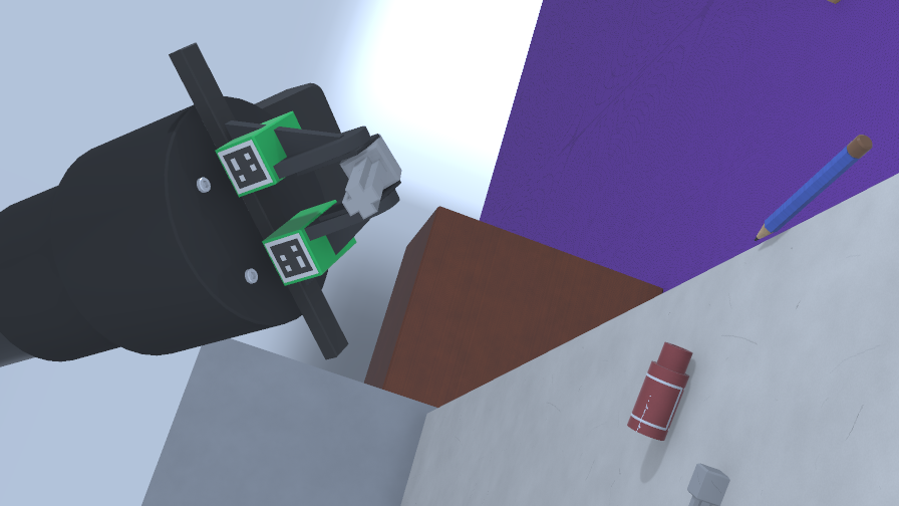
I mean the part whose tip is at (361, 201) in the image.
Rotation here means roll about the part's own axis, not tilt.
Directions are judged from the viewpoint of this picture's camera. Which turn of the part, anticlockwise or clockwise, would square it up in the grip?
Clockwise
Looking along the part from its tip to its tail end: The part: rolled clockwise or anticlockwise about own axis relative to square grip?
Anticlockwise
